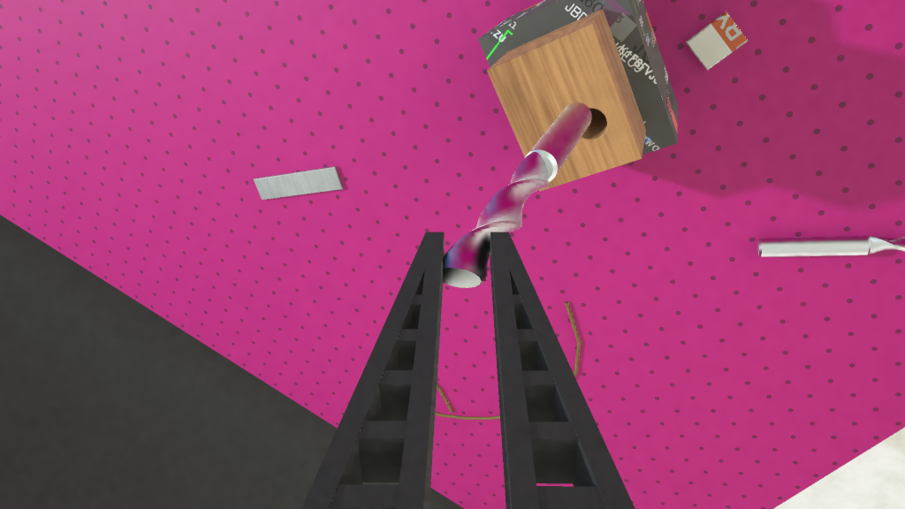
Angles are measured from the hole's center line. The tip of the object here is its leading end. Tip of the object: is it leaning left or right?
Right.
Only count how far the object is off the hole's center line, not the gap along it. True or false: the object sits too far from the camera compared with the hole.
False
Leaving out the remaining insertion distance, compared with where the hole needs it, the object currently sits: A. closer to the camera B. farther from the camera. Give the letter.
A
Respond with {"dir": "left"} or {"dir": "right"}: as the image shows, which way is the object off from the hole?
{"dir": "left"}
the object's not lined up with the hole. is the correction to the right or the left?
to the right
